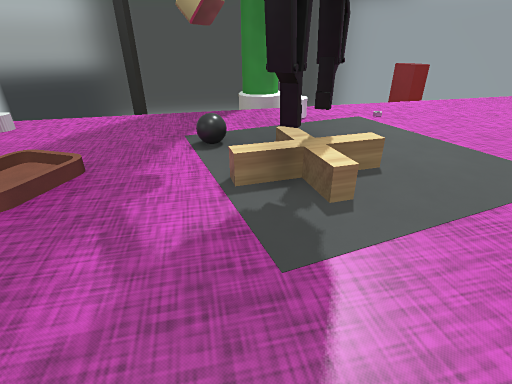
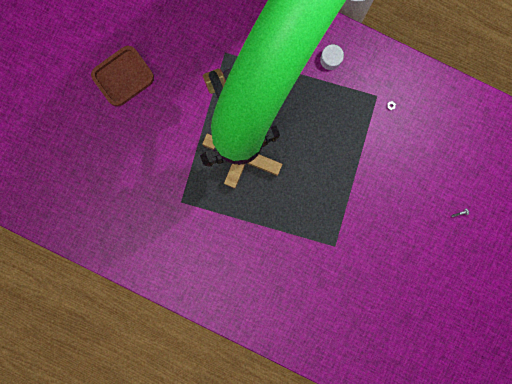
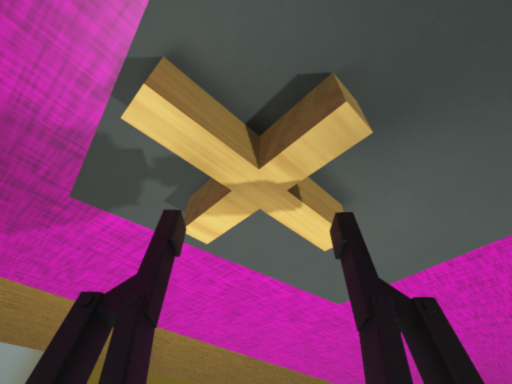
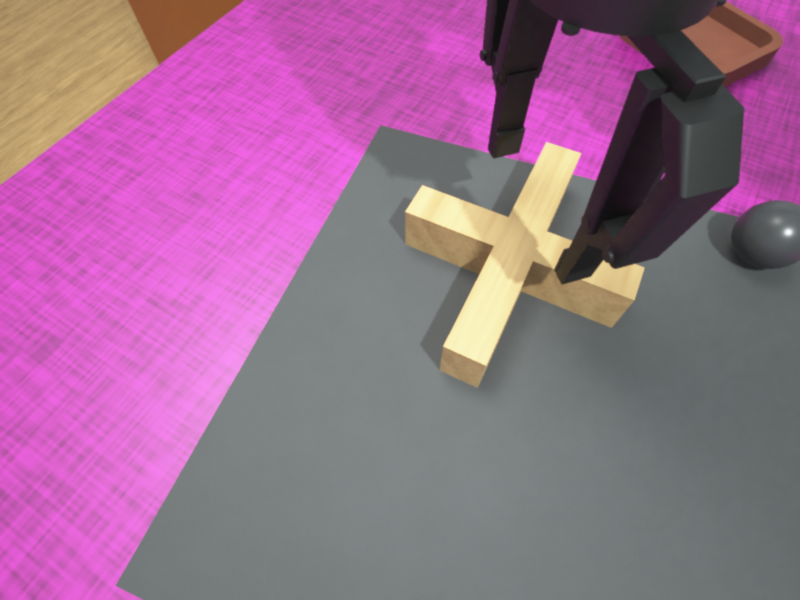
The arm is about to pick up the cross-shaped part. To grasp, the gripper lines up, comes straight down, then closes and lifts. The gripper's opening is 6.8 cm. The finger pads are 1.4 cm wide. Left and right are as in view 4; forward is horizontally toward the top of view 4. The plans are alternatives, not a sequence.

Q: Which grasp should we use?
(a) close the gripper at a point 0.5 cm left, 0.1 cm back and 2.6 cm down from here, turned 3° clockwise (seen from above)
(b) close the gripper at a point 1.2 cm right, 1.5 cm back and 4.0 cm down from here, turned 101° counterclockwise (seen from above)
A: (a)

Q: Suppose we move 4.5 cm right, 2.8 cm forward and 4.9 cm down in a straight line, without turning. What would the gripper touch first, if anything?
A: The cross-shaped part

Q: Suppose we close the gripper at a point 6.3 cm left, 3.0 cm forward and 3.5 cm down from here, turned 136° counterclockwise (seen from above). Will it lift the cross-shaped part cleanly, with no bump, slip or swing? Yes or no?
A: No

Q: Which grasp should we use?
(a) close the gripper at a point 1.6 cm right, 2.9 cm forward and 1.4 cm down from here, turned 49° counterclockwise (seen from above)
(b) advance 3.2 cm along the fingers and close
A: (b)

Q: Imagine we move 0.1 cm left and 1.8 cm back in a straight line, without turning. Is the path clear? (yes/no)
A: yes

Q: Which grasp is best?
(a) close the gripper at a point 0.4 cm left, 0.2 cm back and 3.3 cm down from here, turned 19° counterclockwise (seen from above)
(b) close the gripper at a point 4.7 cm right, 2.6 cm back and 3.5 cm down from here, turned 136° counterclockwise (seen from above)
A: (b)
